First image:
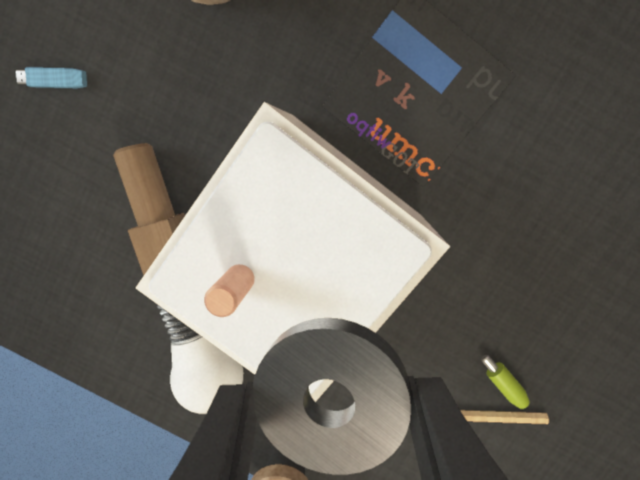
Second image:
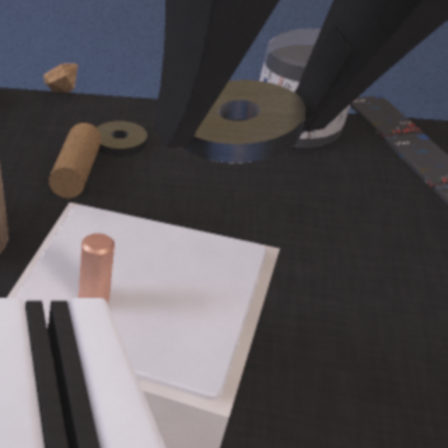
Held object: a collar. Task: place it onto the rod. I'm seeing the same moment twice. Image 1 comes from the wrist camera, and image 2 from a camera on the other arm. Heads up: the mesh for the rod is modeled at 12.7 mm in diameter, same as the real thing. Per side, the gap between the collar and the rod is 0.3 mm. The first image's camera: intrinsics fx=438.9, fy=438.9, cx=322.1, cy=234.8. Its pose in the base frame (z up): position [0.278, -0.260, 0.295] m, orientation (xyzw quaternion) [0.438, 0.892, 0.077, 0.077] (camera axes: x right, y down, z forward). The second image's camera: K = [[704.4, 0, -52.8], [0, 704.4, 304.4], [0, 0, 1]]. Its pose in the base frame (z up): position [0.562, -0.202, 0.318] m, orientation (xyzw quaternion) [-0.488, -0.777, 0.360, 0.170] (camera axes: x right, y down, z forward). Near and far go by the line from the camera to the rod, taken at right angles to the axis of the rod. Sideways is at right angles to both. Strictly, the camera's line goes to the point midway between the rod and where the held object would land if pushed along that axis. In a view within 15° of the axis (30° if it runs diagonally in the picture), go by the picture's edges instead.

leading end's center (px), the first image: [333, 388]
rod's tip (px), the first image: [219, 302]
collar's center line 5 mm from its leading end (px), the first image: [330, 398]
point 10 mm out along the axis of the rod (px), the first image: [211, 312]
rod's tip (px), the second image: [98, 241]
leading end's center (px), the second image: [237, 129]
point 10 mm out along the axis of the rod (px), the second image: [99, 220]
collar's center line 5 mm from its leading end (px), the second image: [238, 116]
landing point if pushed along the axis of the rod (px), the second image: [214, 232]
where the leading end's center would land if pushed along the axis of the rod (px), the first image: [339, 322]
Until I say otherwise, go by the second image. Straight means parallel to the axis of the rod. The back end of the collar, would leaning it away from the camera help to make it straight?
Yes
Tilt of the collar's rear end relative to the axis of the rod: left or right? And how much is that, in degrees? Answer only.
left, 6°
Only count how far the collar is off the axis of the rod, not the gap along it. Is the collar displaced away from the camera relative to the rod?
Yes
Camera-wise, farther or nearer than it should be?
Farther
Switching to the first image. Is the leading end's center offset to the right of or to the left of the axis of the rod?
right
